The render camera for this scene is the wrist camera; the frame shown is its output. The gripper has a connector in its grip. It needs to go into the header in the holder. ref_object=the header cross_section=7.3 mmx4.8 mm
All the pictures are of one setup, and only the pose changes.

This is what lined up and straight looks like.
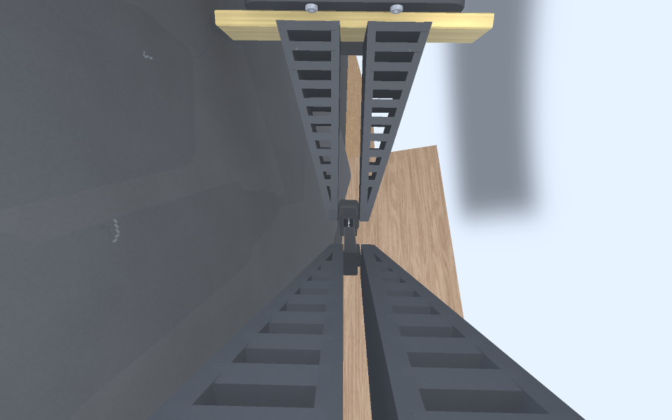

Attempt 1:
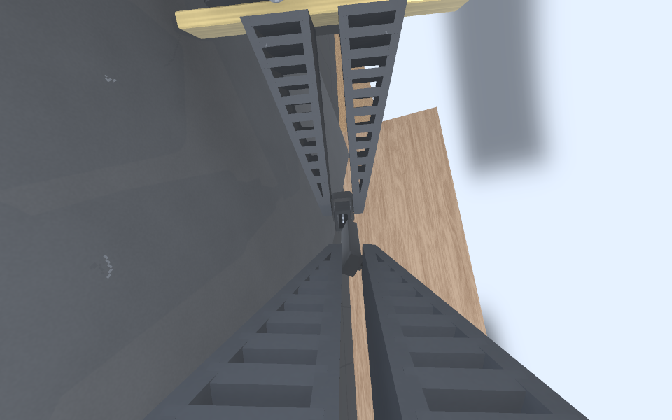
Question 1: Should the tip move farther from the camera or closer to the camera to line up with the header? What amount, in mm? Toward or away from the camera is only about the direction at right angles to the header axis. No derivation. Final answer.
1.9 mm farther

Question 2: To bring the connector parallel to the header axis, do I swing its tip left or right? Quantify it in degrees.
1° right

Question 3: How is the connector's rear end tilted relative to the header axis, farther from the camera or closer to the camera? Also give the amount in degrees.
2° farther

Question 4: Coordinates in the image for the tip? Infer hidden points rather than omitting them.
(348,227)

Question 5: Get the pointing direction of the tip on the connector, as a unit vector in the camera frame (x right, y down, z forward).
[-0.01, -0.41, 0.91]

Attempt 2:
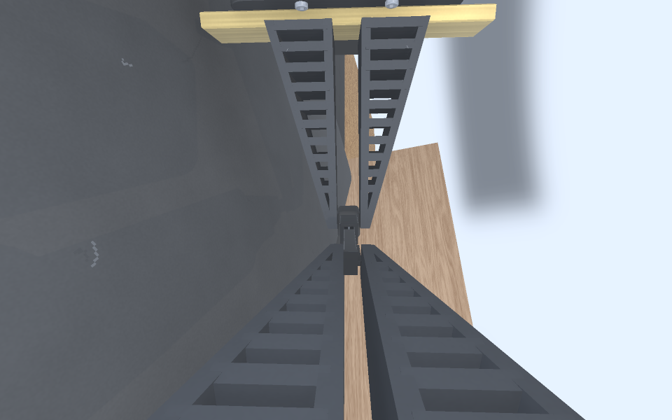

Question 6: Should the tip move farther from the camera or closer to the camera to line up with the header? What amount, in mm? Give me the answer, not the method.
0.1 mm farther

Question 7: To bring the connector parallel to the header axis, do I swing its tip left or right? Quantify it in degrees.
0°

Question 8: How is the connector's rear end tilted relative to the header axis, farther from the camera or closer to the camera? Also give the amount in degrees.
3° closer

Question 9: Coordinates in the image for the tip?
(349,236)

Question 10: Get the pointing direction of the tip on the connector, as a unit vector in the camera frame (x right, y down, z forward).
[0.01, -0.23, 0.97]

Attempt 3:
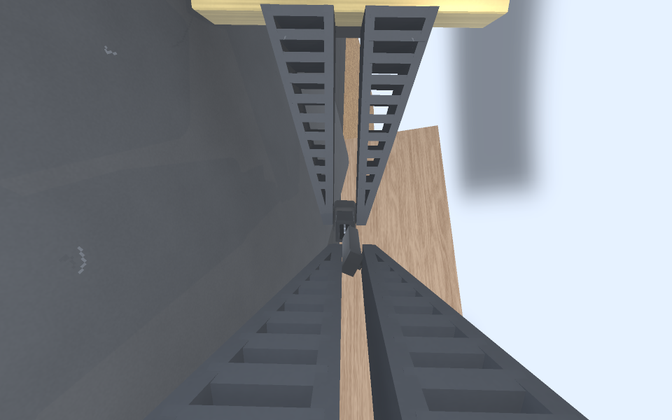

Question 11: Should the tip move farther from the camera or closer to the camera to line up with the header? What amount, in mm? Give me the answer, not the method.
0.2 mm closer

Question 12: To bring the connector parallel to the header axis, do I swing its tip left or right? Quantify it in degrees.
0°

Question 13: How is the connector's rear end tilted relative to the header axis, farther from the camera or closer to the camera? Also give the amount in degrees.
4° closer

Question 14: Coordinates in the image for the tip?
(350,234)

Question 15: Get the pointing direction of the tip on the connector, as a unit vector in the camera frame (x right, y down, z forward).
[0.02, -0.28, 0.96]

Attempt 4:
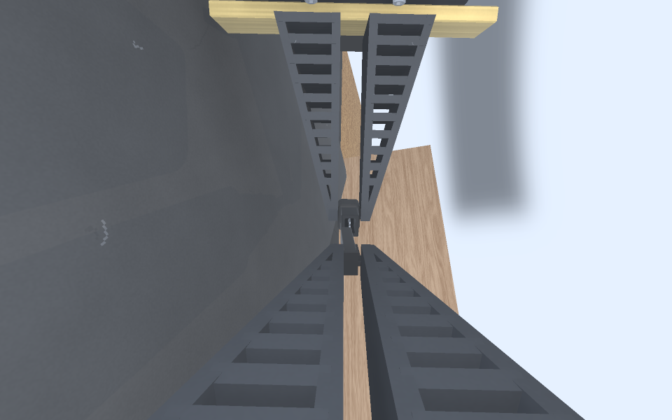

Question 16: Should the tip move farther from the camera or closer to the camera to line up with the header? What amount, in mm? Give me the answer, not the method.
1.4 mm closer

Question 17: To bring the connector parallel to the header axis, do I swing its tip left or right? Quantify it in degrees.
2° right

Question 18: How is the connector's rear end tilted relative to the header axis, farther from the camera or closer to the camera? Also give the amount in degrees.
0°

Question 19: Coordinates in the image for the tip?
(345,234)

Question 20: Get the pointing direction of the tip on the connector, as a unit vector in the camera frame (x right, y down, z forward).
[-0.04, -0.28, 0.96]

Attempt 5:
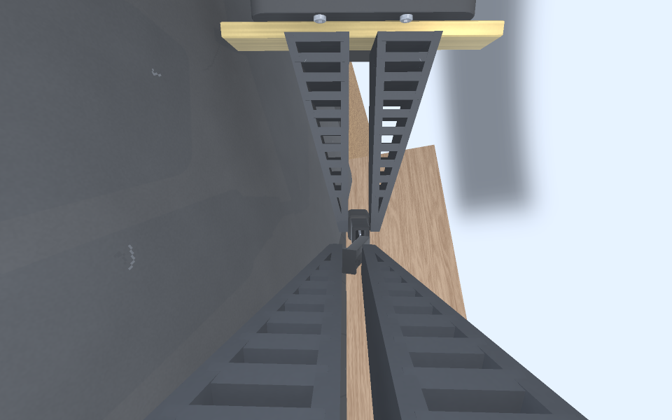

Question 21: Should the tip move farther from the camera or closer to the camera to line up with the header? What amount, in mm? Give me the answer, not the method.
0.3 mm farther

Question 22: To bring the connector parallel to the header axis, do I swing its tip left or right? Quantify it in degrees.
14° left

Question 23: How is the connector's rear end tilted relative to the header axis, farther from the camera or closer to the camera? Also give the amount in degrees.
13° closer

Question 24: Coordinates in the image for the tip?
(364,243)

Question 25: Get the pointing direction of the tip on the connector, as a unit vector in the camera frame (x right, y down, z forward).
[0.28, -0.10, 0.96]

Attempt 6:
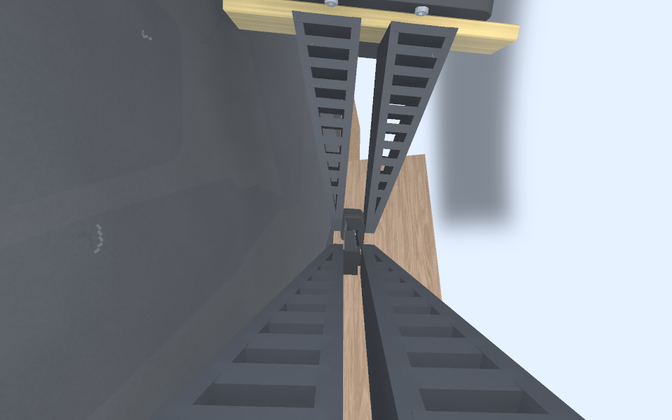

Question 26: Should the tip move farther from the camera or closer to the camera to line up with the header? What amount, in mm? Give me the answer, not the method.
0.6 mm farther

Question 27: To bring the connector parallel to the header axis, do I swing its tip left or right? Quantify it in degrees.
2° left

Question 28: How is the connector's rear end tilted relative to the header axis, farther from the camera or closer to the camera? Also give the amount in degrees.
4° closer

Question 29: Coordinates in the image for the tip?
(349,238)

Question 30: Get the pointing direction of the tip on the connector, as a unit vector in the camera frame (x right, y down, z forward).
[0.02, -0.21, 0.98]

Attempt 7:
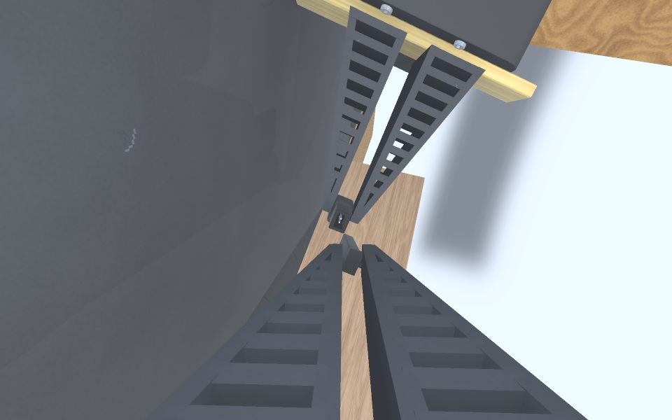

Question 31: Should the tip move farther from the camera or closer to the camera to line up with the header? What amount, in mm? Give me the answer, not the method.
4.7 mm closer

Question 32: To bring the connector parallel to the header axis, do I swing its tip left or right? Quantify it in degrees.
5° right

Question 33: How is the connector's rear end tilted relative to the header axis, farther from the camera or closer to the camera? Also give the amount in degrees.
9° closer

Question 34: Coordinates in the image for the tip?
(345,242)

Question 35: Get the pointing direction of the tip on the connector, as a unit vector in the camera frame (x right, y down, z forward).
[-0.07, -0.13, 0.99]
